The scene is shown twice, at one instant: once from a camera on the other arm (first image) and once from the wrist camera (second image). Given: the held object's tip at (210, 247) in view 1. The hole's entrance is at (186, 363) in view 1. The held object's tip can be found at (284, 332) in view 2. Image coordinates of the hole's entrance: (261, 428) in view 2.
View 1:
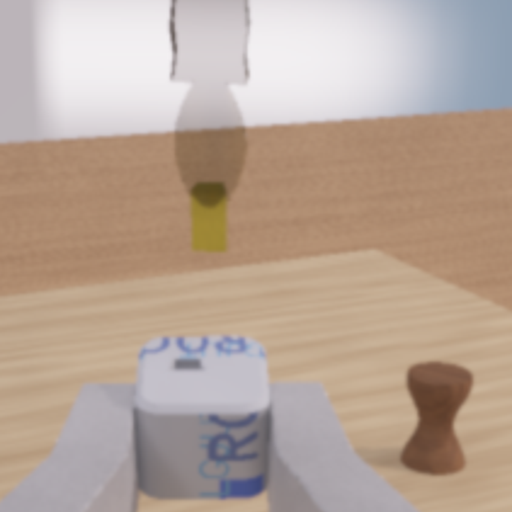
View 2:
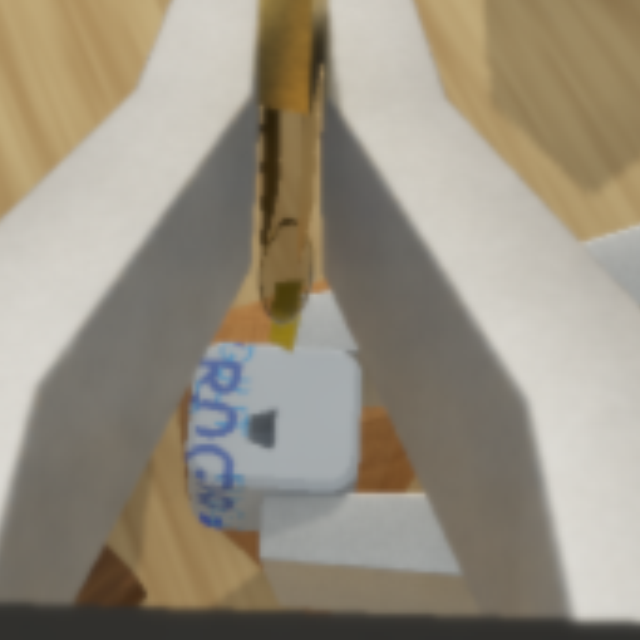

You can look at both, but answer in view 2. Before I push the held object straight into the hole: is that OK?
No. Twist the held object 9° anticlockwise, as seen from its tail end. Move the held object 2.6 mm to the left and 3.5 mm nearer to the camera. Then guide it straight in.
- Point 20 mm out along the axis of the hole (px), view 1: (184, 241)
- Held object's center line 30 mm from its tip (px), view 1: (210, 34)
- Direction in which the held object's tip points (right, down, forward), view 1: [-0.01, 0.87, 0.50]
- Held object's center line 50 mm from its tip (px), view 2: (291, 105)
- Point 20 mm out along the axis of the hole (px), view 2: (262, 359)
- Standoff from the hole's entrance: 20.1 mm
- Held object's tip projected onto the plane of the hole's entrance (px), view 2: (282, 403)
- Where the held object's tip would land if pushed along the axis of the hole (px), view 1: (210, 371)
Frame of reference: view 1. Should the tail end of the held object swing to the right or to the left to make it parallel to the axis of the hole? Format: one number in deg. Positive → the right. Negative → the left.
0
